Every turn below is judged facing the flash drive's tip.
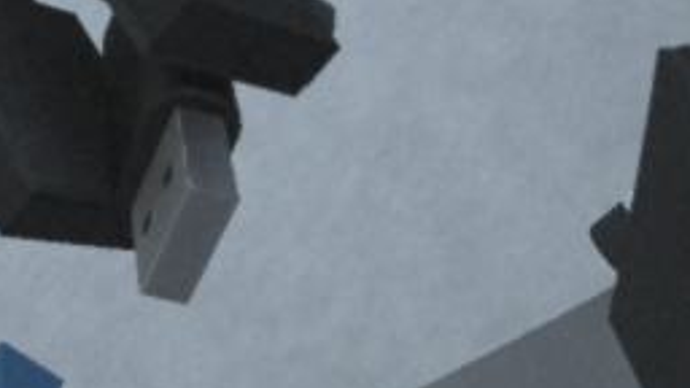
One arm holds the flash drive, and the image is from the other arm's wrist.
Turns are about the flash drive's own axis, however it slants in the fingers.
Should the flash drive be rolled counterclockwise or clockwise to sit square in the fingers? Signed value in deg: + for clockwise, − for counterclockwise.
16
